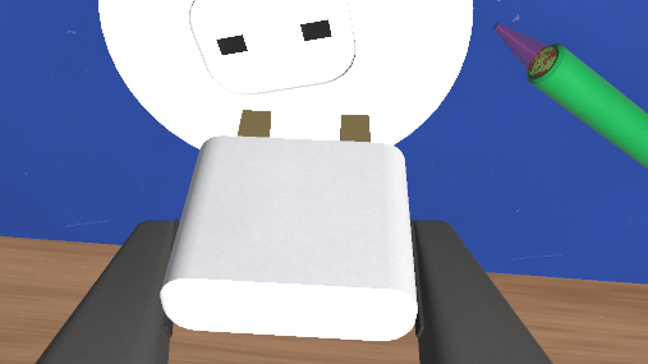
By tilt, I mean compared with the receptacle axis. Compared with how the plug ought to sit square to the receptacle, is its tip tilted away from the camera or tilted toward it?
Away from the camera

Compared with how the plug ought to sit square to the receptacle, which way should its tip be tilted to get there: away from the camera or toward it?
Toward it

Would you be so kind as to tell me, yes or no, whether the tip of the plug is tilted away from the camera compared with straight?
Yes

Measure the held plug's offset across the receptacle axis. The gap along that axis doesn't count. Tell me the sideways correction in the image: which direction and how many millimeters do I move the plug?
Left, 9 mm

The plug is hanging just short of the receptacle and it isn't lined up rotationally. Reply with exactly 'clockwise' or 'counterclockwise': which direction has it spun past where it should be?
clockwise

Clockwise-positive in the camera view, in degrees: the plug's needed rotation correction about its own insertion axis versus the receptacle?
-13°
